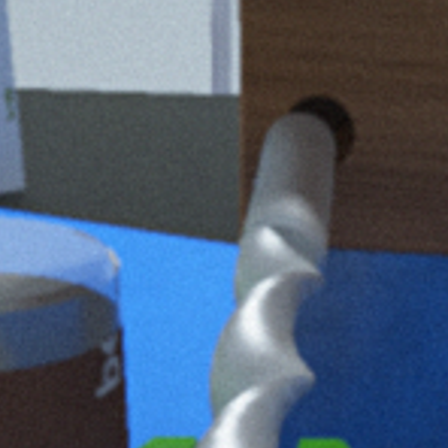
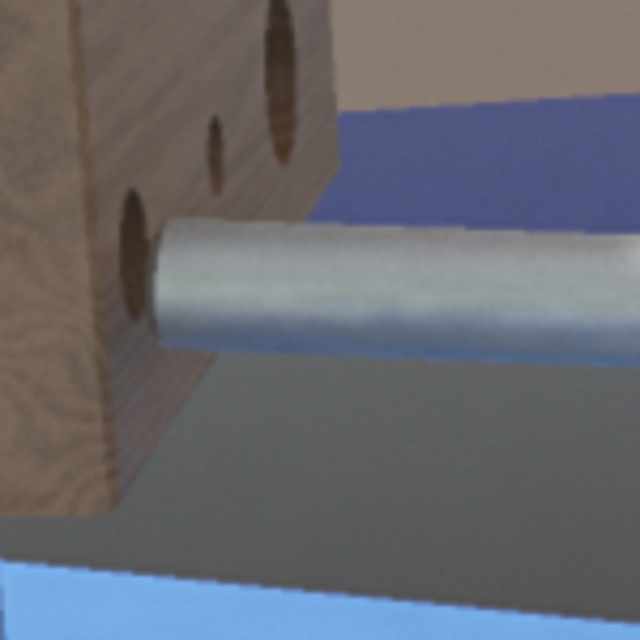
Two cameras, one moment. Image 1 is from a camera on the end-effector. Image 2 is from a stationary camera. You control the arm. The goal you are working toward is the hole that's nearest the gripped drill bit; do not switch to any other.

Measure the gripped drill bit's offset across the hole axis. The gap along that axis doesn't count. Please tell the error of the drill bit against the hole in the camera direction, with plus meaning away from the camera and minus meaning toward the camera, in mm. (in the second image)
-2.6 mm
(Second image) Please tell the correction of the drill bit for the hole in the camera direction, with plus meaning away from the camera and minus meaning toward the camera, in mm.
+2.6 mm
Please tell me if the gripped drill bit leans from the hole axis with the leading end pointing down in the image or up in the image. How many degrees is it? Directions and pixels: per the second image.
up, 3°
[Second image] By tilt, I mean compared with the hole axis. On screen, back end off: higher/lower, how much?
Lower, 3°
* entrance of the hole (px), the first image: (319, 133)
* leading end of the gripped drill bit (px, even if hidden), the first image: (300, 147)
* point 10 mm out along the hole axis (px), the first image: (317, 145)
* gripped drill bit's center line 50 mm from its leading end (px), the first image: (284, 246)
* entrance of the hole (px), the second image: (134, 255)
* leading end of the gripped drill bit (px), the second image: (156, 283)
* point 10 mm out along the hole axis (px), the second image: (235, 252)
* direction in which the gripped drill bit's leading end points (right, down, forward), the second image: [-1.00, -0.03, 0.07]
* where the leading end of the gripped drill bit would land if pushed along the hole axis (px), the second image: (129, 284)
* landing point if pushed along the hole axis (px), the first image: (301, 143)
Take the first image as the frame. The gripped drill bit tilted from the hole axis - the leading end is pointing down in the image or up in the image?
up
